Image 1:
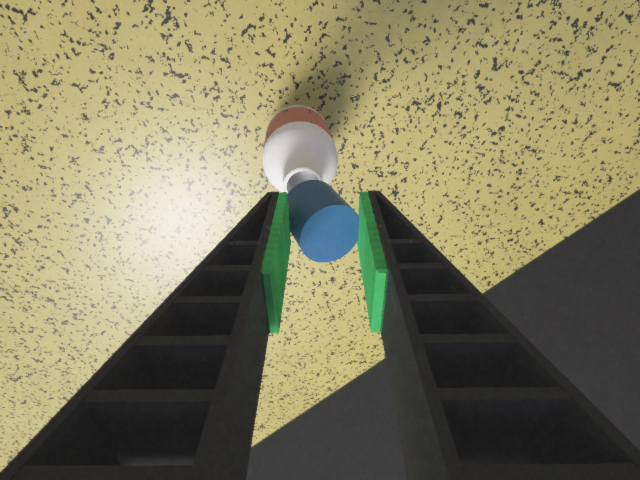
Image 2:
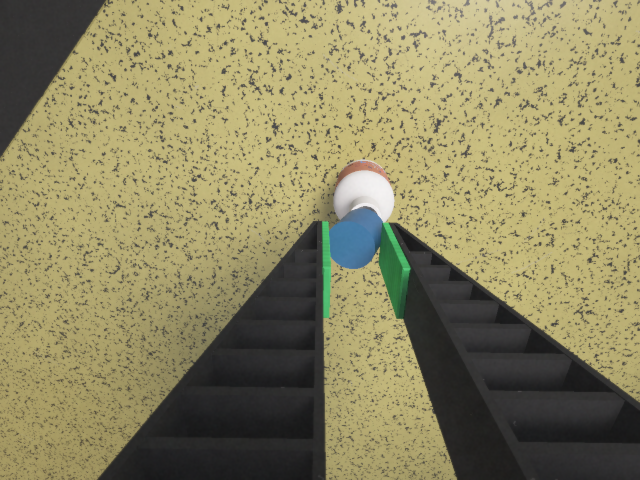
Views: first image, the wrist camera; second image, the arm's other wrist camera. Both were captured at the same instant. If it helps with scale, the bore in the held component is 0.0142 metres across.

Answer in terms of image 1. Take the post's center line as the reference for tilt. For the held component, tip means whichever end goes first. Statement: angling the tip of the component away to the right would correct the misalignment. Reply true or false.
true
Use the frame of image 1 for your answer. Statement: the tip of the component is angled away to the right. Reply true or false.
false
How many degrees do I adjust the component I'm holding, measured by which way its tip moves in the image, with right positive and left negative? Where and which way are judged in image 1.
17°
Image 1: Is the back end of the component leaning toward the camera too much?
No
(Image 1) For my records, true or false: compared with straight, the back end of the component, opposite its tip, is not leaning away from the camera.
False
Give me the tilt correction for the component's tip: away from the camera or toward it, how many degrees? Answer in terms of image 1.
Away from the camera, 2°
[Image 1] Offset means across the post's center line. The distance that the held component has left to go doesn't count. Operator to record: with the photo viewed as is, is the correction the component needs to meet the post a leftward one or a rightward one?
Leftward
